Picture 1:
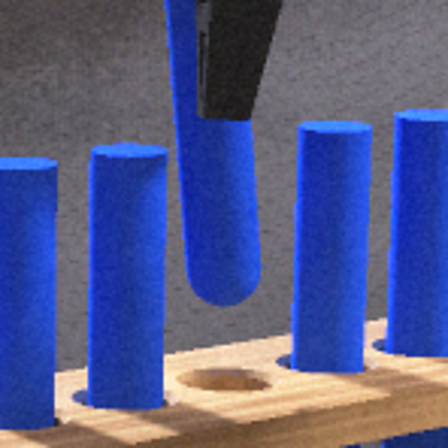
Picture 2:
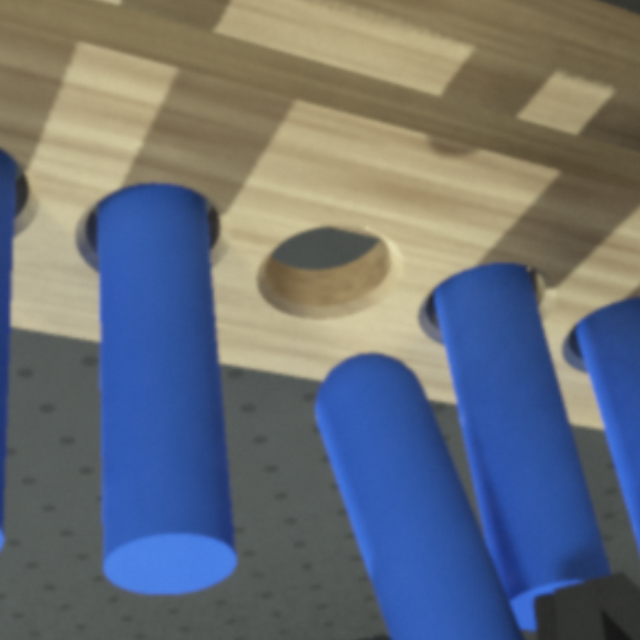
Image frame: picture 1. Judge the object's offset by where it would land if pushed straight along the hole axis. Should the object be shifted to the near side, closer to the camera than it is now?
No
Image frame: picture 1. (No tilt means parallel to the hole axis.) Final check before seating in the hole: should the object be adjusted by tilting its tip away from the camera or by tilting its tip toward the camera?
It should be adjusted by tilting its tip 8° toward the camera.
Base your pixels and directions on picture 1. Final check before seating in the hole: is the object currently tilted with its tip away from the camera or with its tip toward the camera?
It is tilted with its tip 8° away from the camera.
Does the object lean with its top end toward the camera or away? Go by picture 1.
toward
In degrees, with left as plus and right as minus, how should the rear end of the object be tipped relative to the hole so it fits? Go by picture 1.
-5°
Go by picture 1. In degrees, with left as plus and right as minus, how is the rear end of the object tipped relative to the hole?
+5°
